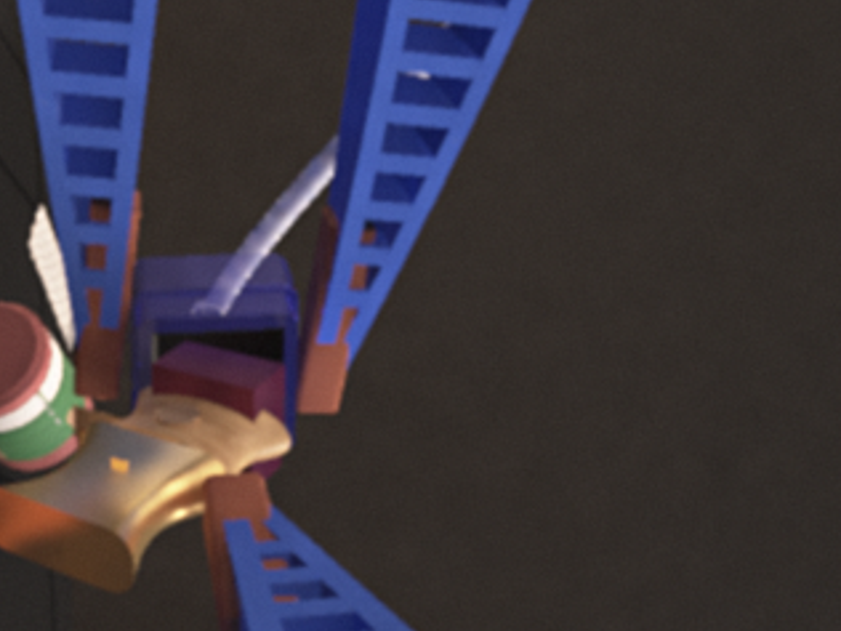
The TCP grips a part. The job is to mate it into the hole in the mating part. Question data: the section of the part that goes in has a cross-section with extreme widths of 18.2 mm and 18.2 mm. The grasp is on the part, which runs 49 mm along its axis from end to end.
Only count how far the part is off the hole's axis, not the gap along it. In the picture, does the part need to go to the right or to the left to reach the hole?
It needs to go to the left.
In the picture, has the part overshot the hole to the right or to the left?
It has overshot to the right.
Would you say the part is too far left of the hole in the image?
No
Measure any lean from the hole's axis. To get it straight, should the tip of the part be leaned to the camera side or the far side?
Lean it 10.3° to the camera side.
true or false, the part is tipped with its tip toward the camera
false
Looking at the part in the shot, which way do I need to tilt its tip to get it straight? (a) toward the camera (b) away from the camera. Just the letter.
a
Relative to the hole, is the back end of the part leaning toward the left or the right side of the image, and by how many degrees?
Toward the left side, 33.4 degrees
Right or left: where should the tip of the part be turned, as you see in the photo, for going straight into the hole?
left
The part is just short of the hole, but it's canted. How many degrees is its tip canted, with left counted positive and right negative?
-33.4°
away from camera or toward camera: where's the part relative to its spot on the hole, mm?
toward camera, 1.6 mm
